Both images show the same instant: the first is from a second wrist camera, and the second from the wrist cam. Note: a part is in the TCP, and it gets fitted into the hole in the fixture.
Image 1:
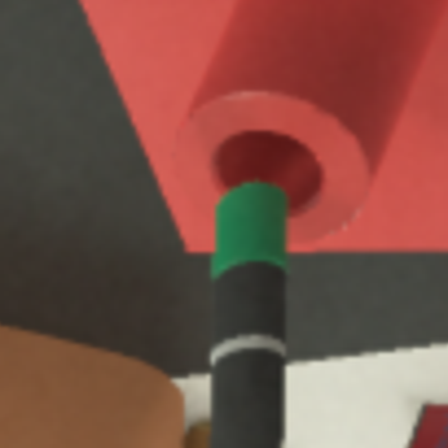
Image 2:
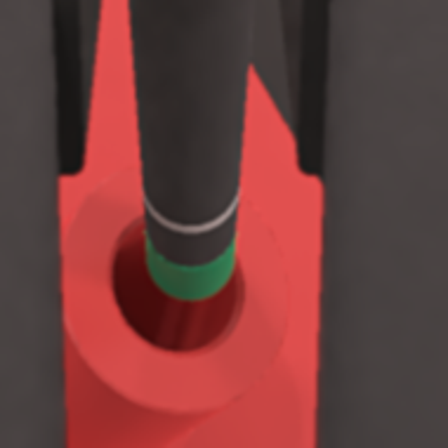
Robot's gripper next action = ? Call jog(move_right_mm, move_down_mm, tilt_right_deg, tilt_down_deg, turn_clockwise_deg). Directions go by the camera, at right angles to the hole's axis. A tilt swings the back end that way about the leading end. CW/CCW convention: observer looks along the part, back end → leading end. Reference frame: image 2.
jog(-0.7, 1.9, 20, -1, 0)
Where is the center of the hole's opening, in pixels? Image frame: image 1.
(266, 176)
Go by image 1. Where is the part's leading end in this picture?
(251, 200)
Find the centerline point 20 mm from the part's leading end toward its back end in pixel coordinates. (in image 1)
(248, 319)
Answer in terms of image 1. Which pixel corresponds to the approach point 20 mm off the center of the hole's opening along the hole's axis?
(217, 288)
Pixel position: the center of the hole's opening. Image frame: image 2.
(177, 280)
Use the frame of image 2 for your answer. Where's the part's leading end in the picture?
(190, 257)
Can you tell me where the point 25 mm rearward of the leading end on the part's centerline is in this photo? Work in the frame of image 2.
(190, 185)
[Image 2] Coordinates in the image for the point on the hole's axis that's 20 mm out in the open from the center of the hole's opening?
(237, 226)
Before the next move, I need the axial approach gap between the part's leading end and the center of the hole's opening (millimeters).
3.1
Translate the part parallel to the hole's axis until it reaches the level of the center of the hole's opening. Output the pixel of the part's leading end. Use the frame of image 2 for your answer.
(182, 265)
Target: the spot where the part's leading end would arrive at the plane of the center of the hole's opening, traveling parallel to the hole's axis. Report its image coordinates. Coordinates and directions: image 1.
(258, 183)
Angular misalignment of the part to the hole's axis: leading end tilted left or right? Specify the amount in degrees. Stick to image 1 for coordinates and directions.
20 degrees left
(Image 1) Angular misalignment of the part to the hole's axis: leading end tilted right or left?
left
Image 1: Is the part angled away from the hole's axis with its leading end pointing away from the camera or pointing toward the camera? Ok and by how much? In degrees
1 degree away
